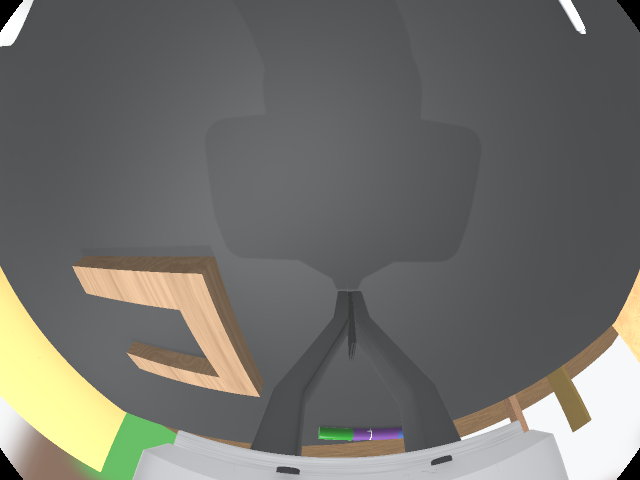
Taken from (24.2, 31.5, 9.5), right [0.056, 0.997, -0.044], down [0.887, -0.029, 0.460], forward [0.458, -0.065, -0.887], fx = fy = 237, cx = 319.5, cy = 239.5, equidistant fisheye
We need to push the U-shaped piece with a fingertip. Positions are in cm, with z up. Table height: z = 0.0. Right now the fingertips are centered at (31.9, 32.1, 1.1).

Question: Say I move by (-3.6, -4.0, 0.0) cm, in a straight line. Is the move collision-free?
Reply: Yes.
